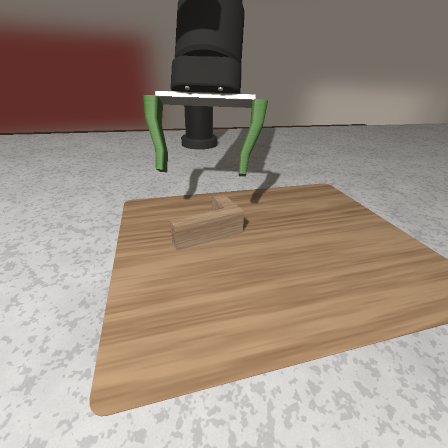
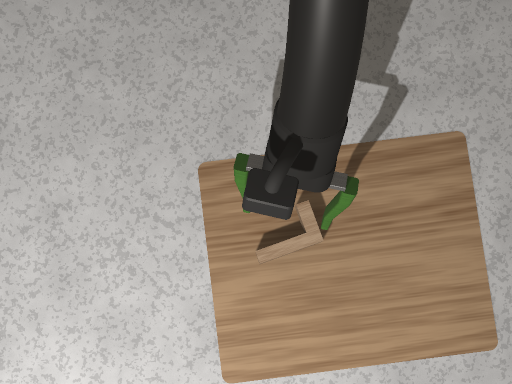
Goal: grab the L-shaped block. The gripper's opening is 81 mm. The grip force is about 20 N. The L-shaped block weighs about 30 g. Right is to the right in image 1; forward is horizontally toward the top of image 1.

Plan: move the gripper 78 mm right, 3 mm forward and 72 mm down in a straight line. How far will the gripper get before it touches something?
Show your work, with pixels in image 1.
Path of the gripper's tip: (201, 172) to (264, 228)
Height above the table: 63 mm to -9 mm
After 70 mm, a finger hits the L-shaped block at (212, 199).
Answer: About 70 mm
